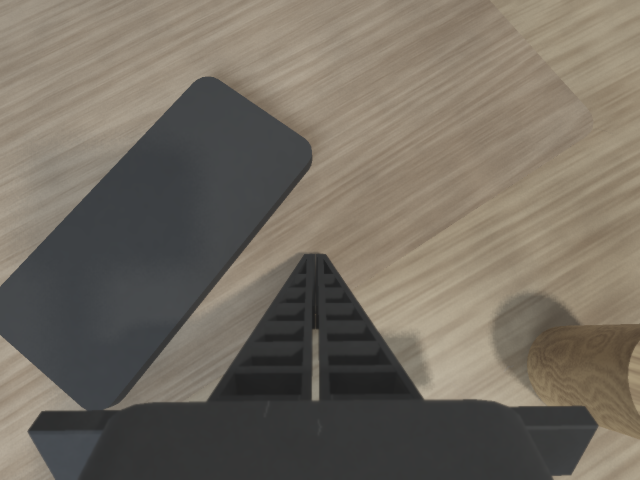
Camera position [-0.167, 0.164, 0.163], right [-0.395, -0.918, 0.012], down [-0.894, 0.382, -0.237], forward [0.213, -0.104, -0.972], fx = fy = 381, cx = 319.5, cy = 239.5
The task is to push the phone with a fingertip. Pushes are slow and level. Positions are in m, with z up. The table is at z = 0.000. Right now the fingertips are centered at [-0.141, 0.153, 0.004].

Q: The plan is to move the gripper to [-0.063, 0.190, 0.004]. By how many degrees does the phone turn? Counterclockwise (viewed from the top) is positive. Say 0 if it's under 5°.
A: 40

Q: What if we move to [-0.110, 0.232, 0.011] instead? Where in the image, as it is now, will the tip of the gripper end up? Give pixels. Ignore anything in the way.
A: [104, 268]

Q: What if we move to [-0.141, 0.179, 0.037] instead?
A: [244, 279]
